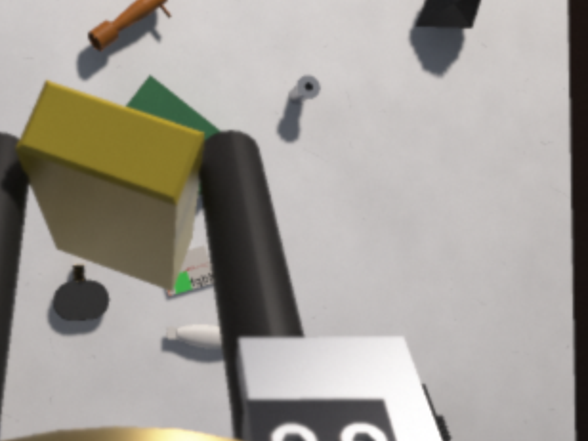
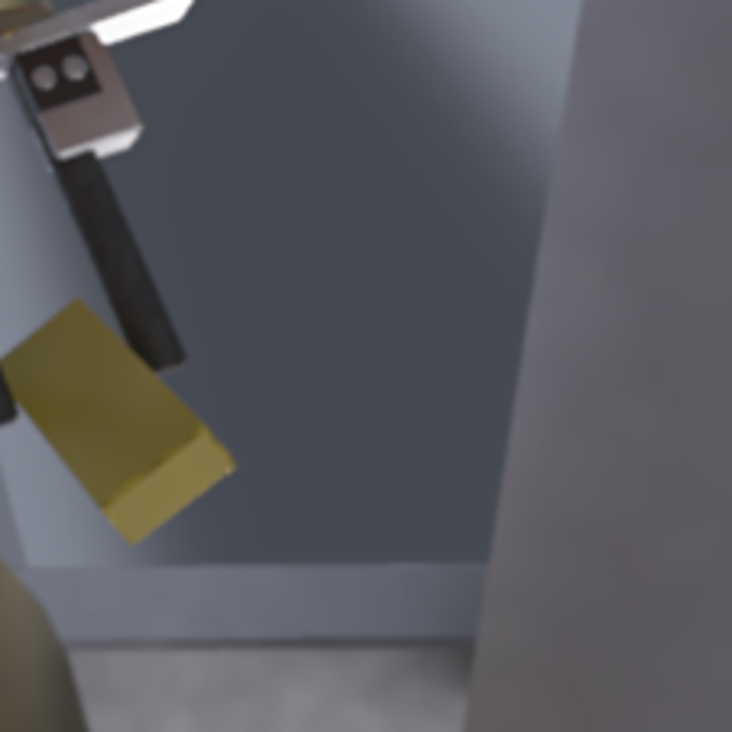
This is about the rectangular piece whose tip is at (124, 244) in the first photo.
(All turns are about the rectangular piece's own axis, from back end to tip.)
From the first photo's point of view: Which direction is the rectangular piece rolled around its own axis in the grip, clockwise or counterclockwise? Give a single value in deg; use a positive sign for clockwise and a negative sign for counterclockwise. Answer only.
+22

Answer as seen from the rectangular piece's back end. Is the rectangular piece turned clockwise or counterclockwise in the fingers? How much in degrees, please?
Clockwise, 22°

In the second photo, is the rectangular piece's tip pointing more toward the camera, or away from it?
Toward

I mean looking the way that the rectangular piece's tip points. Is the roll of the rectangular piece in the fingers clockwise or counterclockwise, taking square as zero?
Clockwise
